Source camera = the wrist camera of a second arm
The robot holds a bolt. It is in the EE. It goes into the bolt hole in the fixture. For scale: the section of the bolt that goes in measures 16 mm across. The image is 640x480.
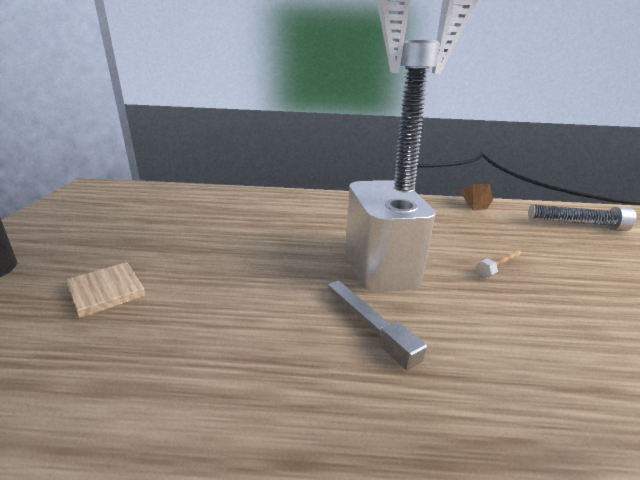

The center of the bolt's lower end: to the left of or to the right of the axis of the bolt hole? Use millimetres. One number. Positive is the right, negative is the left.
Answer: 0.2
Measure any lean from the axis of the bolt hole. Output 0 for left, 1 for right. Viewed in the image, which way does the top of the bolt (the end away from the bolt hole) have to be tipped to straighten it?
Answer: 1
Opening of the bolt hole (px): [401, 204]
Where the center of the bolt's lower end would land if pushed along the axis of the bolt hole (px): [402, 201]
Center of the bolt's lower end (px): [404, 189]
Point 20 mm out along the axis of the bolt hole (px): [405, 178]
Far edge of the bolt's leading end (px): [404, 186]
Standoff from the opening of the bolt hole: 9.5 mm
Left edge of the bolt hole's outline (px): [389, 203]
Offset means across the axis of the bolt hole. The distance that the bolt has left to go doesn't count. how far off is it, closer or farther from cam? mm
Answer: farther, 6.1 mm
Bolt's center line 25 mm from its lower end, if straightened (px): [409, 156]
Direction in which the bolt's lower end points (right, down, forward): [-0.01, 0.90, 0.43]
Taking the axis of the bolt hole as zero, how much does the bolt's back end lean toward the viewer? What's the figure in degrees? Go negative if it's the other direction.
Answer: -3
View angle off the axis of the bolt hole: 68°
